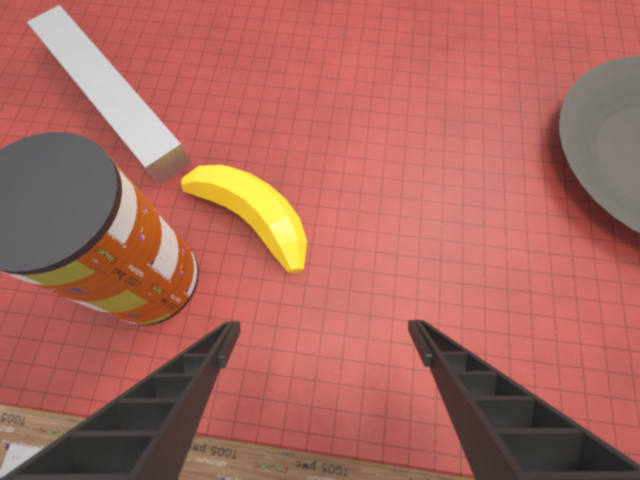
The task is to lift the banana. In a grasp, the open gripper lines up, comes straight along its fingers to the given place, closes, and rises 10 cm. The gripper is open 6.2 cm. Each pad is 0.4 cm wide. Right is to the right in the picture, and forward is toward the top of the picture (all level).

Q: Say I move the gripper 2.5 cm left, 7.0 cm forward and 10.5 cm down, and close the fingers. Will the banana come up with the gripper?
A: No.

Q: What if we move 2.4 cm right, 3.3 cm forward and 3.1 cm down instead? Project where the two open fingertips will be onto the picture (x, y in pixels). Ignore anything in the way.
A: (309, 266) and (441, 265)

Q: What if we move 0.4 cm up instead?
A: (238, 324) and (409, 323)
